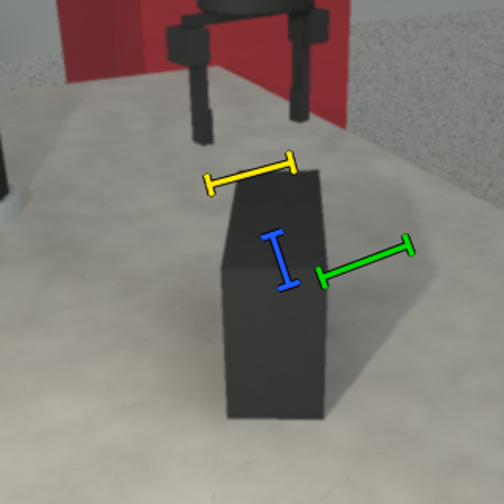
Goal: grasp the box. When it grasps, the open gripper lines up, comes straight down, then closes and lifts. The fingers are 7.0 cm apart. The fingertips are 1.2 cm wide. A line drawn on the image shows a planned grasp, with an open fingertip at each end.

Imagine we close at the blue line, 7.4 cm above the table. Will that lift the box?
No.
